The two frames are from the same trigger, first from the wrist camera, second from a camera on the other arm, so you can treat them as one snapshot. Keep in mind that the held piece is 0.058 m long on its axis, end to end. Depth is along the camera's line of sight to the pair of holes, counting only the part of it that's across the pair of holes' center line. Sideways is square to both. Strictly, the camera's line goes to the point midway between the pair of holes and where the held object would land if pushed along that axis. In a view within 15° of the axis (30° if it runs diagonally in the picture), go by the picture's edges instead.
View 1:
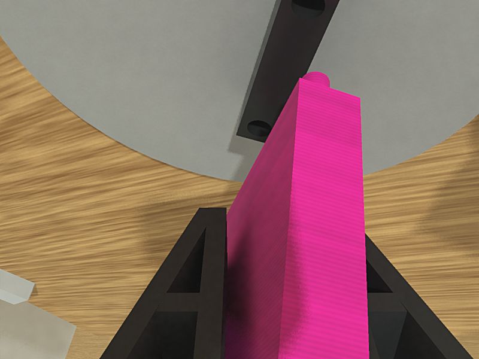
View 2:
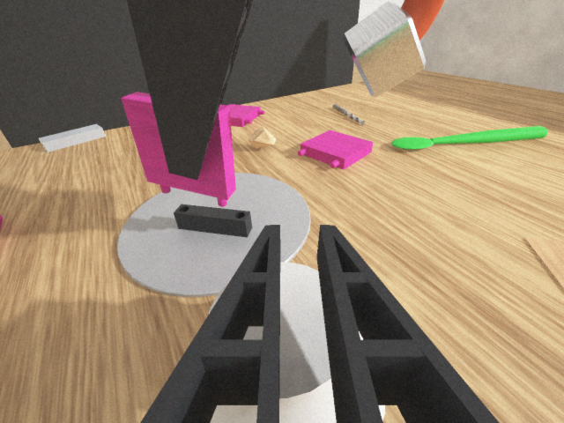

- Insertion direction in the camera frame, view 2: [0.04, 0.81, 0.59]
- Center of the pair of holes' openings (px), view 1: (280, 76)

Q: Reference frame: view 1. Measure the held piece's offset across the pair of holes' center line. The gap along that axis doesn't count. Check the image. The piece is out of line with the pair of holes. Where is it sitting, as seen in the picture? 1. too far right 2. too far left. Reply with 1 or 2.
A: 1

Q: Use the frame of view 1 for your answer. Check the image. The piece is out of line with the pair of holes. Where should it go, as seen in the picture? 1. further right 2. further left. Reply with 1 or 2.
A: 2
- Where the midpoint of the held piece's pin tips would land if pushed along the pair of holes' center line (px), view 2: (198, 214)
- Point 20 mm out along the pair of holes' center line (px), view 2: (205, 185)
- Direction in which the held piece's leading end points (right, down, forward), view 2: [-0.04, 0.78, 0.63]

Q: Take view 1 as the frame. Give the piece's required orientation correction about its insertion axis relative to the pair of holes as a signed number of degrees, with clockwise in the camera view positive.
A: -5°

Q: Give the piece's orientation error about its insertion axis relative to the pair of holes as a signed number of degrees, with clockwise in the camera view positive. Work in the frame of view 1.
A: 5°
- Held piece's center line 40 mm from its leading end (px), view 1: (261, 318)
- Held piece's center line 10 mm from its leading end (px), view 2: (191, 184)
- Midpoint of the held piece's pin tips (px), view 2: (193, 198)

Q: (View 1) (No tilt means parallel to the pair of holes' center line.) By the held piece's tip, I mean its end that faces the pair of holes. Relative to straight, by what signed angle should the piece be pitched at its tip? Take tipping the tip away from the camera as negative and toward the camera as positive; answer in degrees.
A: +5°

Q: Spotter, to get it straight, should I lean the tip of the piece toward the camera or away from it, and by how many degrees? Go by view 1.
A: Toward the camera, 5°
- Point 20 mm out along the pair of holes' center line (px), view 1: (267, 148)
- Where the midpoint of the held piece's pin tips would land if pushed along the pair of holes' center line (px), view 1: (286, 102)

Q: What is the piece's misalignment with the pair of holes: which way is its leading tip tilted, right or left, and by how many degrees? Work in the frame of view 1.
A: Left, 3 degrees

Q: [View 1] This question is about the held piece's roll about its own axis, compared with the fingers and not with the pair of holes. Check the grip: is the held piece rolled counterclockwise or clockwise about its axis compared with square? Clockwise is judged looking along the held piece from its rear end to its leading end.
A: Clockwise
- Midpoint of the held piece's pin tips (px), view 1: (279, 143)
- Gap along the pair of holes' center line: 12.3 mm

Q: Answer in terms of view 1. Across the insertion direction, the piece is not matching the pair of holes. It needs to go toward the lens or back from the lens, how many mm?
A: Toward the lens, 7.9 mm.

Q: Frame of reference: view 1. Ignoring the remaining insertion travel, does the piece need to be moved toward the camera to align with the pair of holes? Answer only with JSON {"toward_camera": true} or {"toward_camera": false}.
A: {"toward_camera": true}
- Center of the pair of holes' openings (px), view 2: (211, 212)
